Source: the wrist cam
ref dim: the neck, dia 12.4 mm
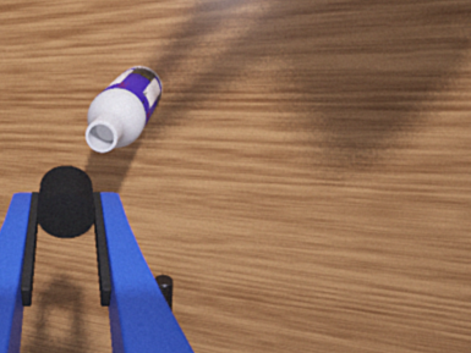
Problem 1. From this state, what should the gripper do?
Tilt the gripped lid's back end 20 deg to the left and 7 deg toward the top of the picture, pivoting on its leading end. Shift the gripped lid 0.7 mm to the right and 3.5 mm toward the top of the picture. Then slide it straight on.

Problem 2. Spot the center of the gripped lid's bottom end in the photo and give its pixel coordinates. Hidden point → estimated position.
(66, 187)

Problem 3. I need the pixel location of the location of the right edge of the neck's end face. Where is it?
(116, 139)

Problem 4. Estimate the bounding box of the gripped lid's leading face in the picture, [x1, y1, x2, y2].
[39, 164, 92, 208]

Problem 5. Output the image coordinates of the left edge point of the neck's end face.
(85, 135)

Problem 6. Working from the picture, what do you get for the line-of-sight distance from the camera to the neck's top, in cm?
15.6 cm

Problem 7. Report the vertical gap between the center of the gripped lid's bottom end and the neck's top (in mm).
37.1

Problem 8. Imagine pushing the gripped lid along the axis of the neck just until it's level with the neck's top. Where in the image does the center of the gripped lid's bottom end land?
(98, 145)
